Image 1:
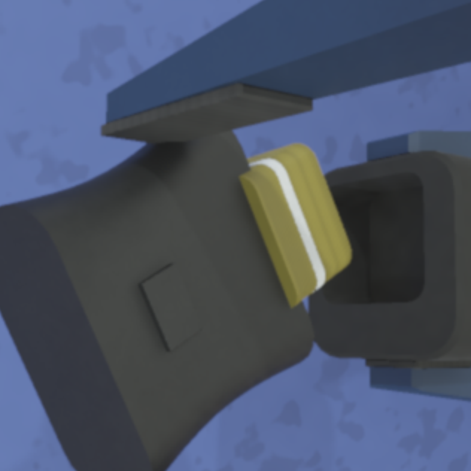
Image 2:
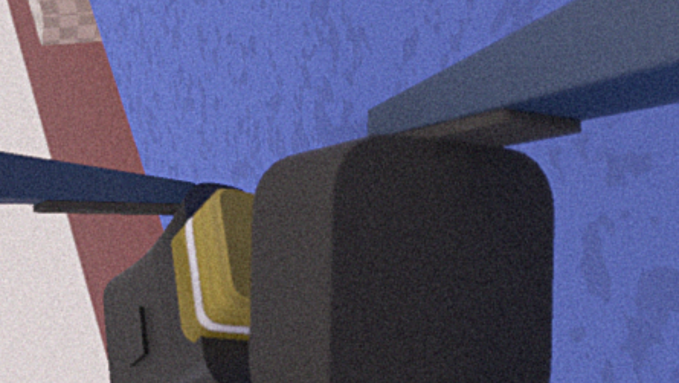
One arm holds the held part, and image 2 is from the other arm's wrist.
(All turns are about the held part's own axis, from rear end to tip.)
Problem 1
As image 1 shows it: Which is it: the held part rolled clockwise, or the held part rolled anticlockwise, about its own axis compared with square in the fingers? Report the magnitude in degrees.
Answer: anticlockwise, 7.9 degrees

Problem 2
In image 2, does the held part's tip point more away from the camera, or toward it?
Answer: toward

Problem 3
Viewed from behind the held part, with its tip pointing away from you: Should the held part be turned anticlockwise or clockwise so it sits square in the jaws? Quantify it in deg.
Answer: clockwise, 7.9 degrees

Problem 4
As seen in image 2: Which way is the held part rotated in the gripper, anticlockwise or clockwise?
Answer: clockwise
